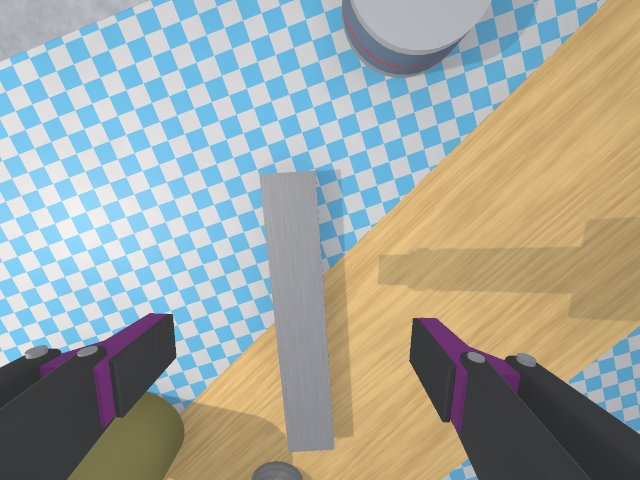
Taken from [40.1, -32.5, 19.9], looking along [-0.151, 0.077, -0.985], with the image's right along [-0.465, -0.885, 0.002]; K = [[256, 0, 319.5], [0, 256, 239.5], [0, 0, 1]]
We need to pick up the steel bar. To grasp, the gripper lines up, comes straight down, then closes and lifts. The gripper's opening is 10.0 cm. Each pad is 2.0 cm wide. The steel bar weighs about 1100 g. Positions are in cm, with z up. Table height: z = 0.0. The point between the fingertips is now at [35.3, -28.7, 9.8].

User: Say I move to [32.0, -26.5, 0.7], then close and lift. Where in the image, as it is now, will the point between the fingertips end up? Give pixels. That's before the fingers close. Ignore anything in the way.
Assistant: [300, 320]

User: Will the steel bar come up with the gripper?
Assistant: Yes

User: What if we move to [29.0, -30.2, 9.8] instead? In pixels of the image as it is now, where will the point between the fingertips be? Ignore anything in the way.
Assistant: [388, 435]

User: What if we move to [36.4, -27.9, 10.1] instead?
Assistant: [262, 327]

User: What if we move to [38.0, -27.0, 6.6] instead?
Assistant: [247, 278]

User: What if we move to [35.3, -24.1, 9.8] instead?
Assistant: [200, 382]
